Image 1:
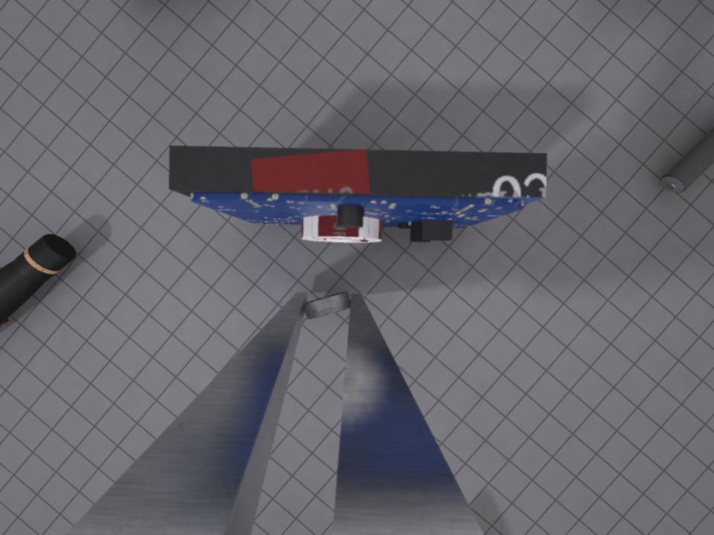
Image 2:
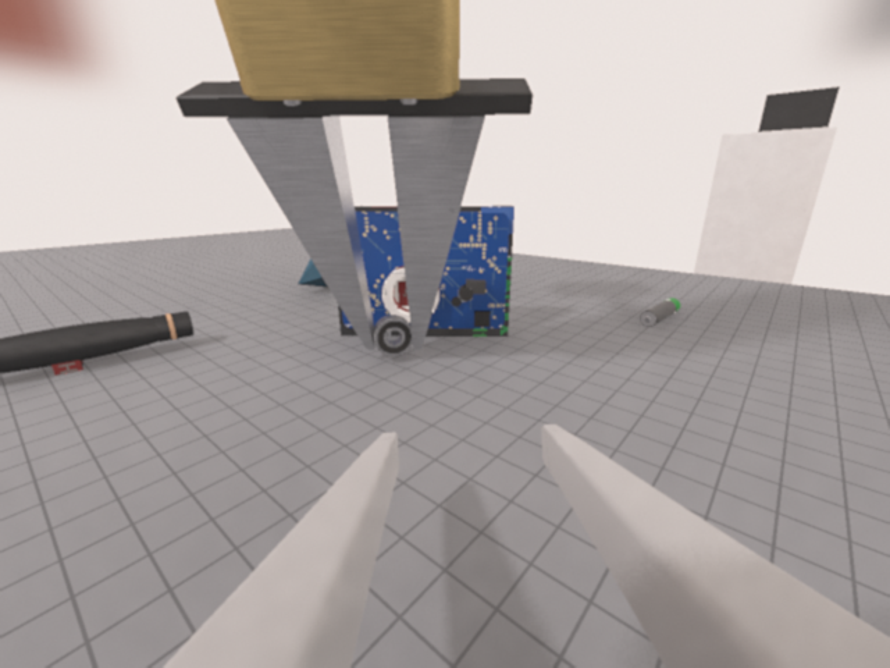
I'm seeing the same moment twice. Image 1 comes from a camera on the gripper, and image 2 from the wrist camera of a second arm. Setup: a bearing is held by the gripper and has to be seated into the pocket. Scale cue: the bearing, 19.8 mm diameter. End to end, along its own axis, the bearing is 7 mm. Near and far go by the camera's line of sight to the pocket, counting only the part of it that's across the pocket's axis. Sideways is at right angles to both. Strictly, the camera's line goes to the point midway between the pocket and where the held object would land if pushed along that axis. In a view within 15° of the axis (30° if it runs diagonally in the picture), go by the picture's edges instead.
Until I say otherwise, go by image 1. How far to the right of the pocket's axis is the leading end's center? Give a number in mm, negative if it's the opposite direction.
-6.0
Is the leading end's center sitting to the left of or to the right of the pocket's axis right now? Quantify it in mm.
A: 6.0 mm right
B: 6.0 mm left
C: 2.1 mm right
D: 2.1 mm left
B
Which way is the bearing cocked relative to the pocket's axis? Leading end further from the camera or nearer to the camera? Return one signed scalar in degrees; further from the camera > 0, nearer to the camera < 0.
3
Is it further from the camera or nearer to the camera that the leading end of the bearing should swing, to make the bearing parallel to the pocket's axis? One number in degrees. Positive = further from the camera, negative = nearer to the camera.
-3
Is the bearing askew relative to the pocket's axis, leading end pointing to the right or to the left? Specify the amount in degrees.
17 degrees left
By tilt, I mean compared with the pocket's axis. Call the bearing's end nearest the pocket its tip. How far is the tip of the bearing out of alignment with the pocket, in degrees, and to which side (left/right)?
17 degrees, left
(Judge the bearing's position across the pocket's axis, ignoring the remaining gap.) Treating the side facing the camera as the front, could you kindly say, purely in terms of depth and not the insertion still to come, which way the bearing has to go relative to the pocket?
Toward the front
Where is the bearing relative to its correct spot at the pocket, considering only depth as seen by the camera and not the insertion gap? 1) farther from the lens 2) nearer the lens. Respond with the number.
1
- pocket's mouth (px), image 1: [341, 240]
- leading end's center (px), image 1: [325, 297]
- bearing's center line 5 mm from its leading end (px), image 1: [328, 308]
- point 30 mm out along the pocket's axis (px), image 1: [339, 317]
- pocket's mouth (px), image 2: [410, 295]
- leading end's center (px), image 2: [392, 333]
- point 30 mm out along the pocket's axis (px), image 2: [403, 311]
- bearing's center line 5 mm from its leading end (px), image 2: [394, 336]
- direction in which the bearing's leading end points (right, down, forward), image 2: [-0.27, -0.30, 0.91]
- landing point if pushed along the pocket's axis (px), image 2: [398, 319]
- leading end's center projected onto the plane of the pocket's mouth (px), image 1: [326, 241]
